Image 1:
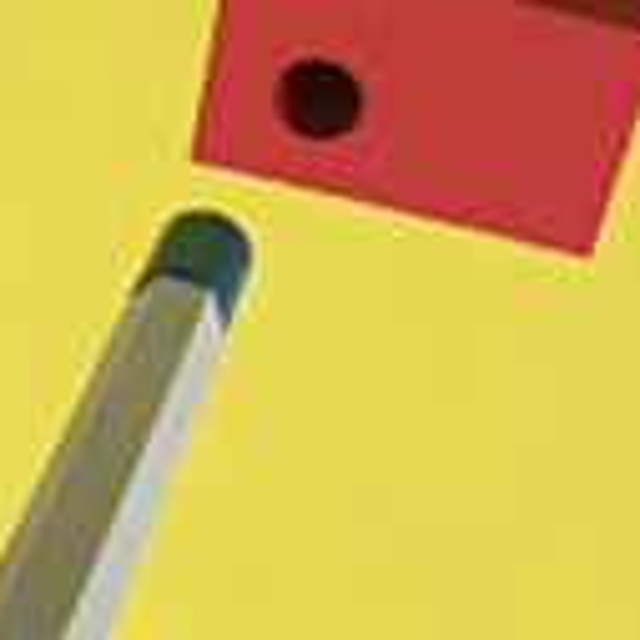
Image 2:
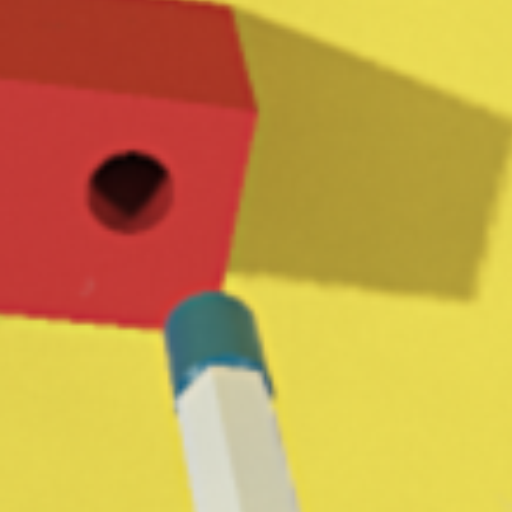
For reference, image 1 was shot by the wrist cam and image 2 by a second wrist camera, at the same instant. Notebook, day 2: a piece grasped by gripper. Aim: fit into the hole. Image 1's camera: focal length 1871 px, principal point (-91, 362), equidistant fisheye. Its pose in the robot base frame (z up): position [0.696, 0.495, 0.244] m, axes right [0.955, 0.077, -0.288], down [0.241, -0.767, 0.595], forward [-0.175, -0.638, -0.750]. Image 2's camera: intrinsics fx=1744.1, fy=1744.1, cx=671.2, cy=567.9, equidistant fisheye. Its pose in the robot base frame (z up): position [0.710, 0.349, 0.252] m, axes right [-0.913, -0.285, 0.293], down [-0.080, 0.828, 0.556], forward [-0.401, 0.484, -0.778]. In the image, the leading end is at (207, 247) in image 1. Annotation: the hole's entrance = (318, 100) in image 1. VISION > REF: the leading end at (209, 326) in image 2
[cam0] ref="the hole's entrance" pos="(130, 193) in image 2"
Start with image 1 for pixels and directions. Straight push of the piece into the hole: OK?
Not yet. Tilt the piece's tail end 3 degrees to the right and 5 degrees further from the camera, pivoting on its leading end. Move the piece 6 mm to the right. Then slide it straight in.
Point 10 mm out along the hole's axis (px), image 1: (305, 156)
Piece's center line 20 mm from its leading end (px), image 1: (149, 380)
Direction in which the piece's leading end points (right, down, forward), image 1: [0.33, -0.51, 0.79]
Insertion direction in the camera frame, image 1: [0.29, -0.60, 0.75]
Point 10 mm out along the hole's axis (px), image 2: (132, 234)
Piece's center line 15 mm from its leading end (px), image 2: (230, 430)
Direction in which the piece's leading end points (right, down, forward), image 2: [-0.32, -0.63, 0.71]
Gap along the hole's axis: 27 mm
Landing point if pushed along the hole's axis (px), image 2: (191, 202)
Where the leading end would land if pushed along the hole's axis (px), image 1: (254, 83)
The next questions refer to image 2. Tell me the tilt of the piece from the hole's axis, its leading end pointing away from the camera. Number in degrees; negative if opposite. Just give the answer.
-6
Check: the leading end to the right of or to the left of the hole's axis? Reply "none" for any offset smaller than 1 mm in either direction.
Right
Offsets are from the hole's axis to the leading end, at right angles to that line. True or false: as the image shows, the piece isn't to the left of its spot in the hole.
True
